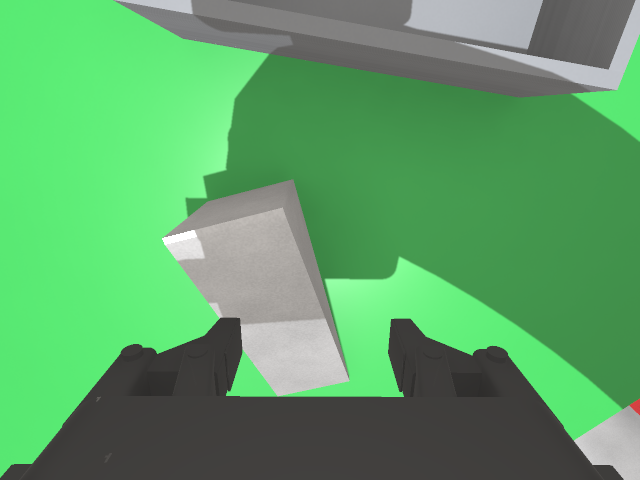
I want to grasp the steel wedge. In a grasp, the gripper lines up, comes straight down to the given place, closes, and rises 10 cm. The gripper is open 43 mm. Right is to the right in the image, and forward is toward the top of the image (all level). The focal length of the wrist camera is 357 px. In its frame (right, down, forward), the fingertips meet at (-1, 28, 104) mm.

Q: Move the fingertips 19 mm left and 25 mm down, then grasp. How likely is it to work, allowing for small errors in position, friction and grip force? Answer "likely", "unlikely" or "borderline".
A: borderline

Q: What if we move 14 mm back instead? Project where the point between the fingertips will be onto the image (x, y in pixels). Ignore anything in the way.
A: (315, 374)

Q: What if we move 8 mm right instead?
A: (341, 335)

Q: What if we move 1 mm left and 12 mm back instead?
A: (311, 370)

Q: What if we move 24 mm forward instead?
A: (315, 259)
